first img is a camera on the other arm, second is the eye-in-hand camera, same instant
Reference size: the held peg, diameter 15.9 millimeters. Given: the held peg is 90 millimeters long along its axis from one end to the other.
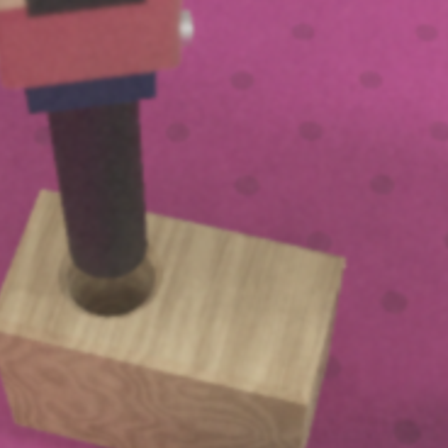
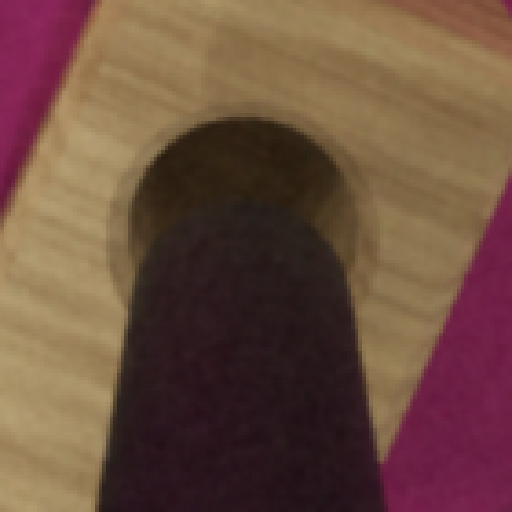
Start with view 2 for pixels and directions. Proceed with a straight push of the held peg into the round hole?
Yes. It's lined up and straight, so slide it straight in.
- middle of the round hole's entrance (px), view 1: [110, 274]
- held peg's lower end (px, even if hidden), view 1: [108, 250]
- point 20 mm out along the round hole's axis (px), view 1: [104, 221]
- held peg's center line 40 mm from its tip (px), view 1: [95, 129]
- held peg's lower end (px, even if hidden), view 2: [241, 298]
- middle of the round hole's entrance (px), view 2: [242, 240]
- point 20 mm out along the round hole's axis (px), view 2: [243, 369]
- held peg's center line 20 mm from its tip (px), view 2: [241, 457]
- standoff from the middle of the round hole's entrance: 9.5 mm
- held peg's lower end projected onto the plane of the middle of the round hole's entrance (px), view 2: [241, 243]
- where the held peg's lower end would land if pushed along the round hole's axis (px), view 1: [111, 274]
